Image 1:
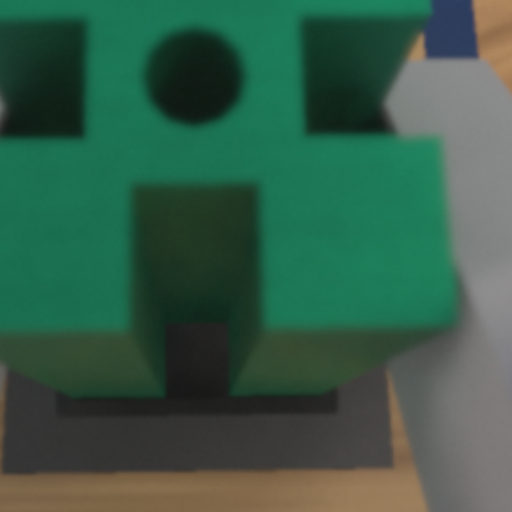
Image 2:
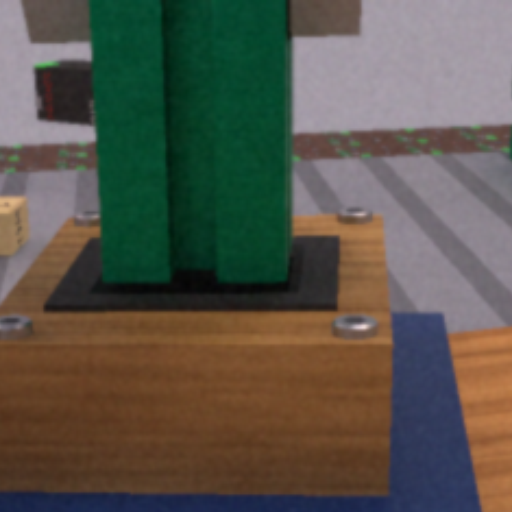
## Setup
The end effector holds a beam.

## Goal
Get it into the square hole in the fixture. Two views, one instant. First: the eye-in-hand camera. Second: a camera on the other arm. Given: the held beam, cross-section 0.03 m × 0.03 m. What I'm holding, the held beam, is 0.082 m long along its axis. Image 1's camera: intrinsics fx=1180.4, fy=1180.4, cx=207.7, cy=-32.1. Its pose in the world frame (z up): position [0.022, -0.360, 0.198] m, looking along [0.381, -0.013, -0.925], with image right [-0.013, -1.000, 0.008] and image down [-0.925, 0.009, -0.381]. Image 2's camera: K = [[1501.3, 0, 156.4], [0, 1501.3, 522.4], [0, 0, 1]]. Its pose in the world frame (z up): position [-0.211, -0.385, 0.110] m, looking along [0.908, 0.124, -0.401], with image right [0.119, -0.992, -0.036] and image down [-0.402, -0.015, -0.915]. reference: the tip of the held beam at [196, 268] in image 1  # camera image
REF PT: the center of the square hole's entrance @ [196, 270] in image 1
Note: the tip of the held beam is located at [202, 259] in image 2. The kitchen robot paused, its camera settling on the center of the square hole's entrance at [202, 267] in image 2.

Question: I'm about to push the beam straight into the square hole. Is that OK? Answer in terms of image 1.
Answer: Yes. It's lined up and straight, so guide it straight in.
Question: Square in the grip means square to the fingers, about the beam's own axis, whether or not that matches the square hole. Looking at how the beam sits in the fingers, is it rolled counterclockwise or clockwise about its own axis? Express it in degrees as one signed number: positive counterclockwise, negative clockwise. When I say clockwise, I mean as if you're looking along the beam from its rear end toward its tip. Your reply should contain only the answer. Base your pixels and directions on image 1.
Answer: 0
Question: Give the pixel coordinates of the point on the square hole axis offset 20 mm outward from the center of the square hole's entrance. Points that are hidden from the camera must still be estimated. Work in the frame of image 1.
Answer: [195, 244]
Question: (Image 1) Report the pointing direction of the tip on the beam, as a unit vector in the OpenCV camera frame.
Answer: [-0.01, 0.38, 0.92]
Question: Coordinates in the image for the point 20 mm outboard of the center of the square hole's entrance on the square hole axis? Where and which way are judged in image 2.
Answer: [199, 150]
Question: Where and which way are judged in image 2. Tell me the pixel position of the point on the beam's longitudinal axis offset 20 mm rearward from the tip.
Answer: [199, 141]
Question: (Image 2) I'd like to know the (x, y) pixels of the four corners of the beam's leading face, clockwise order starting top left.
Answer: [127, 240], [292, 238], [285, 281], [103, 282]
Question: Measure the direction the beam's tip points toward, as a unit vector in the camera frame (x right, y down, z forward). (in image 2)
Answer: [0.04, 0.92, 0.40]
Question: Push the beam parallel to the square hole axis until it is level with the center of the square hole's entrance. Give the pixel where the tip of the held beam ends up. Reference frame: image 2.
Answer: [202, 267]
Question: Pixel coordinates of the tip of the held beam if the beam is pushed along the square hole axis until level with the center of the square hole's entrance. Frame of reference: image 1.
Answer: [196, 270]
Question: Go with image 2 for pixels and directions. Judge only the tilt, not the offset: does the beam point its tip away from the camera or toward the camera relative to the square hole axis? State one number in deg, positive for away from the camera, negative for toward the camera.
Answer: 0
